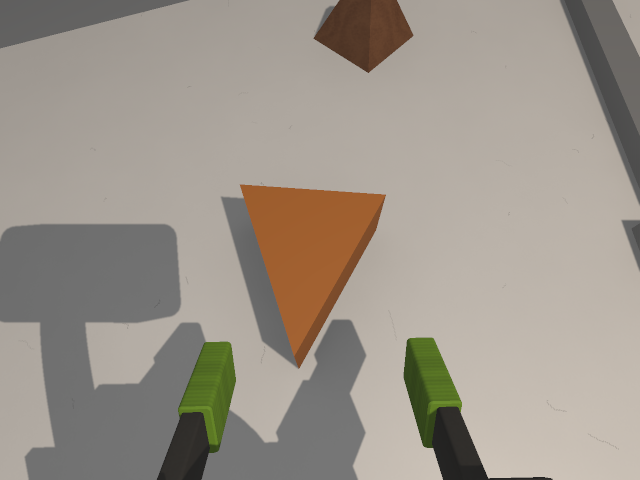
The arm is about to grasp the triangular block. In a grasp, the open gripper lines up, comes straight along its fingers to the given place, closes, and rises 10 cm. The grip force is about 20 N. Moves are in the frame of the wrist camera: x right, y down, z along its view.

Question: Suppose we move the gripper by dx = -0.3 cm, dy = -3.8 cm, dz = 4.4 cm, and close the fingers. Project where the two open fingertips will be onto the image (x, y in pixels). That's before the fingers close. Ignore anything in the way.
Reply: [249, 243] and [376, 241]

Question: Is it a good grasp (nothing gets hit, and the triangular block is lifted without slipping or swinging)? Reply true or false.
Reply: true

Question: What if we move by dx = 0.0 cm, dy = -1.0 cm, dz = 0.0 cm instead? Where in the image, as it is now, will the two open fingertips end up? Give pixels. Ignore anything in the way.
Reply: [234, 329] and [404, 326]

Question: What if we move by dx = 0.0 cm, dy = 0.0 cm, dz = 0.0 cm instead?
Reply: [234, 360] and [404, 357]

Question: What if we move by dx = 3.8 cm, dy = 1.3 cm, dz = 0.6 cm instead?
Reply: [349, 393] and [511, 390]

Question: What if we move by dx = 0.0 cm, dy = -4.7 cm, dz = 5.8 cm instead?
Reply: [260, 222] and [376, 220]

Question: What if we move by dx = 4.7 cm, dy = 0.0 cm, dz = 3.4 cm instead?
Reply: [366, 335] and [500, 332]
